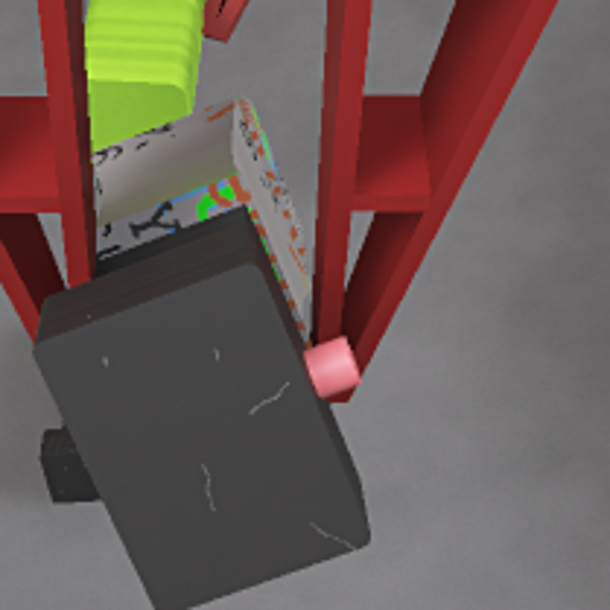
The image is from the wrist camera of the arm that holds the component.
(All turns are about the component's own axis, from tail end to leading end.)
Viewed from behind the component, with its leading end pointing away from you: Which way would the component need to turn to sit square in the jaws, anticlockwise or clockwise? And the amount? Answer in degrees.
Clockwise, 22°
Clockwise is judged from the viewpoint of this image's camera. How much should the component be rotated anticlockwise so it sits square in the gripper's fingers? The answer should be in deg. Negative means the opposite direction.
-22
